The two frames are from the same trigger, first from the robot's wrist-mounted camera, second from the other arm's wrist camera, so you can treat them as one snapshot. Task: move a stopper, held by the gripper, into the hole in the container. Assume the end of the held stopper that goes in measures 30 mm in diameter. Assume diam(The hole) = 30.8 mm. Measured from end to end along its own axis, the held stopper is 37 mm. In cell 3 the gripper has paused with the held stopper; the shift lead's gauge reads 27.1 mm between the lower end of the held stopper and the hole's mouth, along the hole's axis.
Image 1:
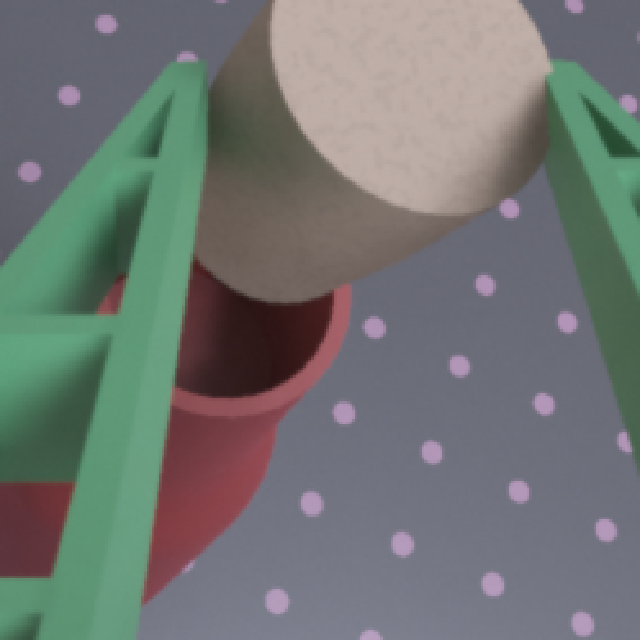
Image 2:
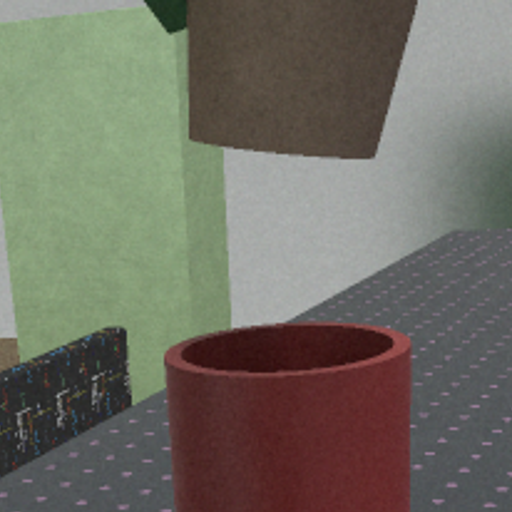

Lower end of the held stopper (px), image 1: (272, 198)
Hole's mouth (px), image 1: (222, 284)
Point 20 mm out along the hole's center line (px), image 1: (256, 230)
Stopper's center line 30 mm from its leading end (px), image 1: (386, 93)
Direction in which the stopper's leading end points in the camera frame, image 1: [-0.41, 0.43, 0.80]
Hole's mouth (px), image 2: (285, 347)
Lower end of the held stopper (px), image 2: (281, 147)
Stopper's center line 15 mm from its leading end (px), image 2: (296, 26)
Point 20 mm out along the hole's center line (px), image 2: (281, 202)
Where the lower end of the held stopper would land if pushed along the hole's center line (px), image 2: (287, 345)
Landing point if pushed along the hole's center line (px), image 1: (224, 275)
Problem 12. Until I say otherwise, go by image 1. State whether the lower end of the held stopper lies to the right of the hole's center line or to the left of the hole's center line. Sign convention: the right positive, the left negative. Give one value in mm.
0.2
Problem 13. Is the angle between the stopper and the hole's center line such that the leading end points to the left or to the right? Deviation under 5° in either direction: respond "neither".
Left
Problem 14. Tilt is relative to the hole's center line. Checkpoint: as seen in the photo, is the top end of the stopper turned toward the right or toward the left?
right
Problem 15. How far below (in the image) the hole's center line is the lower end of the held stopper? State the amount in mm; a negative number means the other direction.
-1.2
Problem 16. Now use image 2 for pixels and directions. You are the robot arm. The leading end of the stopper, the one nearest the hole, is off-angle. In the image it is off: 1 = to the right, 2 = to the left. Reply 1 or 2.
2
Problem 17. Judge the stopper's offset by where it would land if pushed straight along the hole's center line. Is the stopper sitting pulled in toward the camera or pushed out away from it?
Pushed out away from the camera, 1.2 mm.
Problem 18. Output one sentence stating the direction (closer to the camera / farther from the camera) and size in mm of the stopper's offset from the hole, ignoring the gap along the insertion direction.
The stopper is 1.2 mm farther from the camera.
